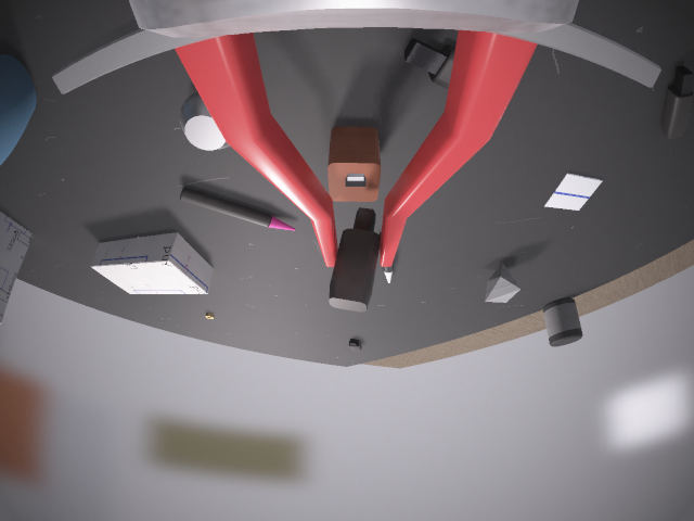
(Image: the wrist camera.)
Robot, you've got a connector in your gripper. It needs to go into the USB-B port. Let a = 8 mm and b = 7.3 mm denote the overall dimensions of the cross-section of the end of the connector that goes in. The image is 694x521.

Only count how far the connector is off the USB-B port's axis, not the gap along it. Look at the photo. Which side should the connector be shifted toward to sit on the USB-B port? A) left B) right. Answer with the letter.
A
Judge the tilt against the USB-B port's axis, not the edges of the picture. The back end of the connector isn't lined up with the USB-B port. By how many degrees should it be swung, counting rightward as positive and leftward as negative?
+10°
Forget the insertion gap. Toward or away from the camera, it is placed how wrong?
Too far away from the camera
